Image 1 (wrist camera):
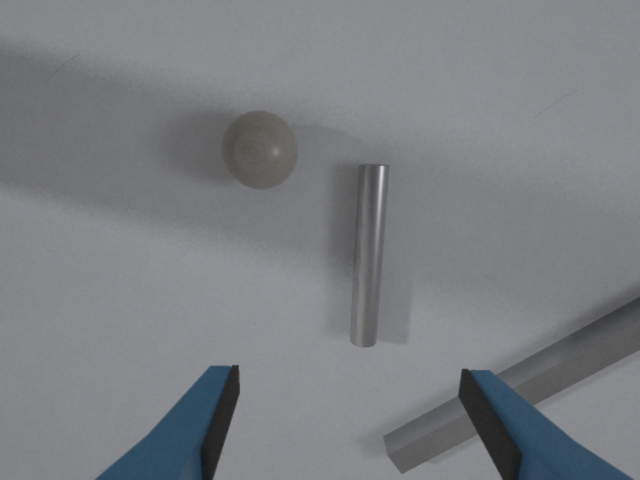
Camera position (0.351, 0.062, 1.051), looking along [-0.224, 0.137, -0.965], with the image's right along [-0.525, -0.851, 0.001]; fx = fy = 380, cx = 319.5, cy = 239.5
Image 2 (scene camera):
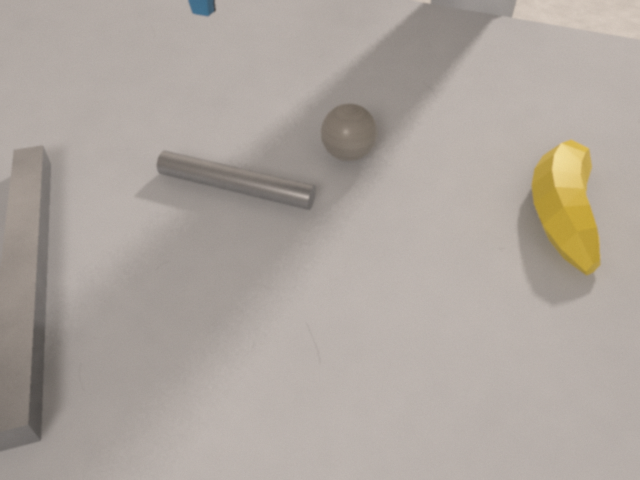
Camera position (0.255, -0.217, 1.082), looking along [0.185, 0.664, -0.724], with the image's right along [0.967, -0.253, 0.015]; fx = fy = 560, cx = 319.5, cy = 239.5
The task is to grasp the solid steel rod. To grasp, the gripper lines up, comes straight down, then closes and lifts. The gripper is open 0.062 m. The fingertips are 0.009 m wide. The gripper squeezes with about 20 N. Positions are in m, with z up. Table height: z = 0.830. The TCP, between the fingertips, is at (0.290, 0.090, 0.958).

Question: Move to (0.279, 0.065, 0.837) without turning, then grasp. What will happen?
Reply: It's held firmly, and lifts cleanly.

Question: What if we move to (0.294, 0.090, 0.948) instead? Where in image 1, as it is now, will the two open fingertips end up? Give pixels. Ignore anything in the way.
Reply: (238, 346) and (440, 350)

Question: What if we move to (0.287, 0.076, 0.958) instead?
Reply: (286, 364) and (507, 368)

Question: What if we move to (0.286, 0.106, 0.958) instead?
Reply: (201, 412) and (415, 415)

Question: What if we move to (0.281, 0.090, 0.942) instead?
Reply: (265, 368) and (454, 371)

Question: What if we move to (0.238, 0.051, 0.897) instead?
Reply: (402, 340) and (538, 343)

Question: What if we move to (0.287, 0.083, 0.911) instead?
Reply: (282, 304) and (437, 307)

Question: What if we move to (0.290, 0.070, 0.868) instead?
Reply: (308, 250) and (431, 252)

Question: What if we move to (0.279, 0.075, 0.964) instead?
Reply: (303, 397) and (534, 401)
